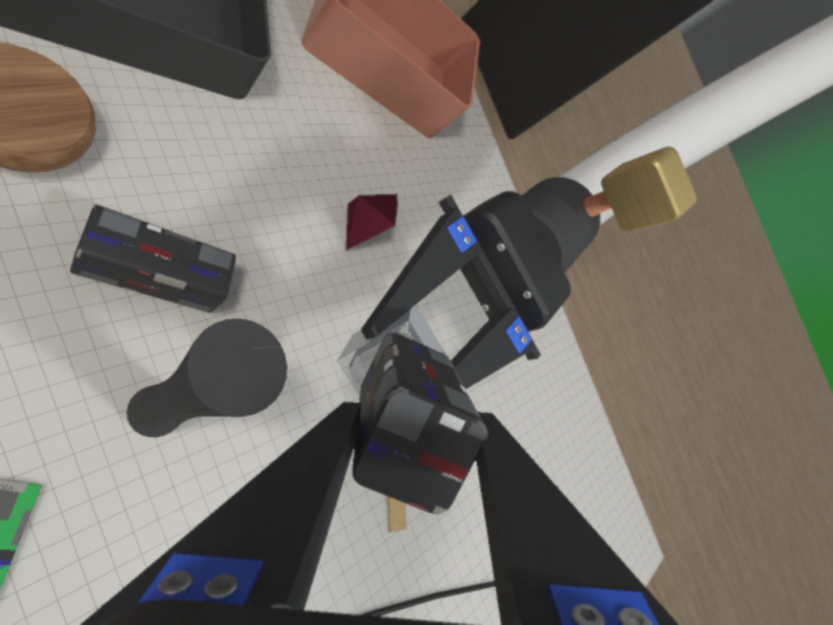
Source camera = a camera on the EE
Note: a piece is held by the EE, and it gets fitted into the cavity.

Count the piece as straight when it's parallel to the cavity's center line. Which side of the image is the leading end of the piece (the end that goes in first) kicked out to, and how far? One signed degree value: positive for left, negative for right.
6°

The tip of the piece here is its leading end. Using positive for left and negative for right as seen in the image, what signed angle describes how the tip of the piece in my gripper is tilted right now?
6°

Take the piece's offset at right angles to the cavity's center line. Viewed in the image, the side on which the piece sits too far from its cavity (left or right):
Right

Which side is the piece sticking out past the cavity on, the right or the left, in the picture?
right

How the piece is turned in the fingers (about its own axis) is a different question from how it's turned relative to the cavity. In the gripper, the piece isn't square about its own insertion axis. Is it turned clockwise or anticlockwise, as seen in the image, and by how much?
clockwise, 22°

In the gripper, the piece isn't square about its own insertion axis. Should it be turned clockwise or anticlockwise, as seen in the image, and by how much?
anticlockwise, 22°

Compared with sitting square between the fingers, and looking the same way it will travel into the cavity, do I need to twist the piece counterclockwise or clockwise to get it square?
counterclockwise

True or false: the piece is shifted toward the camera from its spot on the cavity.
True

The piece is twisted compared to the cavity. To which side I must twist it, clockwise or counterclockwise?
Clockwise

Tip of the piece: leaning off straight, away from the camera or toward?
Away
